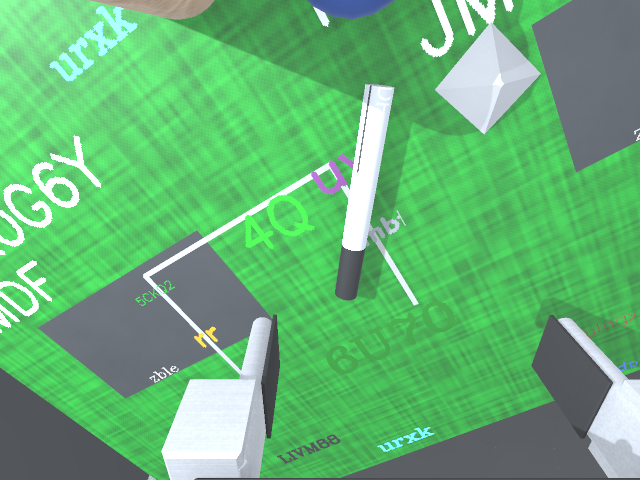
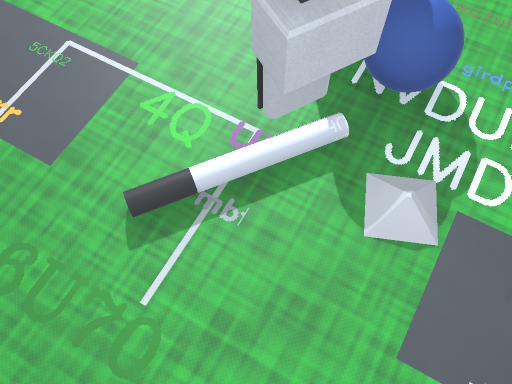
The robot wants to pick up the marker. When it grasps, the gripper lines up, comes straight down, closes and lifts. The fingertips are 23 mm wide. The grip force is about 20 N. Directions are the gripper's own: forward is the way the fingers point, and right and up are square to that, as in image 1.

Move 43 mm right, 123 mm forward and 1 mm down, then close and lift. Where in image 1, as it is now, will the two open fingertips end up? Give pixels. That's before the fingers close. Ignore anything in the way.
(364, 207) and (502, 207)

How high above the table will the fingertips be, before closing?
7 mm

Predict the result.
A finger hits the marker on the way in.
